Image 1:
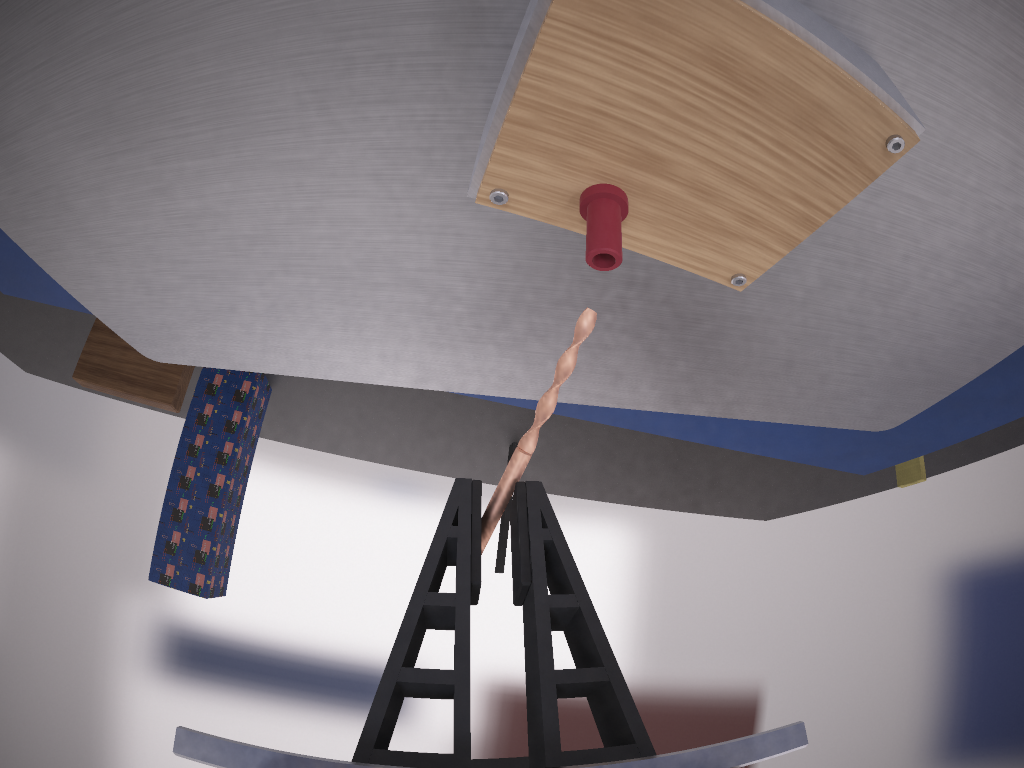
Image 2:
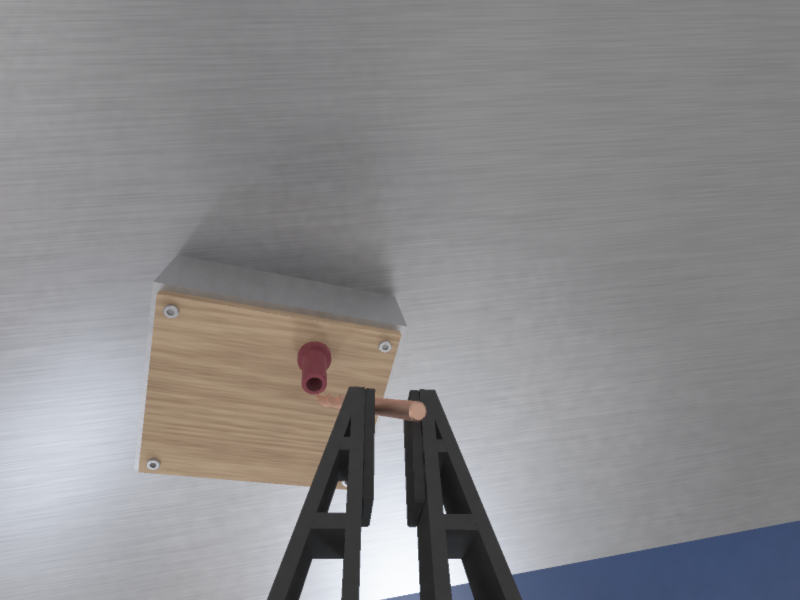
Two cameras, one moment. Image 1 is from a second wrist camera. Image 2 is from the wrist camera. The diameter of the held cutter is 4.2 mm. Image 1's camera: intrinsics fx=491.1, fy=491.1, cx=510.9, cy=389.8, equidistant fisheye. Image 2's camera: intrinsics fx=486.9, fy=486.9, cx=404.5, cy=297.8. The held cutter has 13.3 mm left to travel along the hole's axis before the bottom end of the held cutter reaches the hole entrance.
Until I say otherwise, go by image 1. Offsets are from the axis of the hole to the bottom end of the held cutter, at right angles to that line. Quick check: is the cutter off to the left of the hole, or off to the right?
It's off to the left.
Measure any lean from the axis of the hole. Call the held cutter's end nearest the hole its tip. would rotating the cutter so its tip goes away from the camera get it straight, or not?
yes
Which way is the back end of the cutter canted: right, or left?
It's canted left.
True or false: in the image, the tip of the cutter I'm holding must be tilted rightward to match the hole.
False
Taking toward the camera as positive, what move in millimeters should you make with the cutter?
1.9 mm
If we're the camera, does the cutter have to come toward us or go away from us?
toward us
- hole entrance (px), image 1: (603, 260)
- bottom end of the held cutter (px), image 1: (592, 310)
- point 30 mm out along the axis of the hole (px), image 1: (601, 372)
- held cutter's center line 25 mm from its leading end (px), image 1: (545, 408)
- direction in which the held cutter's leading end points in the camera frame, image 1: [0.43, -0.90, -0.11]
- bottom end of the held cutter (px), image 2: (320, 399)
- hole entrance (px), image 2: (314, 384)
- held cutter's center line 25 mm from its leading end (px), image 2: (348, 402)
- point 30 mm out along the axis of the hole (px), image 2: (314, 438)
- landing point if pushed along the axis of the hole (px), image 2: (320, 378)
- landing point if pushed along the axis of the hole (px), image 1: (593, 265)
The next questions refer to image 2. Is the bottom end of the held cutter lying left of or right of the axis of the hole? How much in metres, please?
0.0021 m right
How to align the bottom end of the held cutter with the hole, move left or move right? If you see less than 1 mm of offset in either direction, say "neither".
left
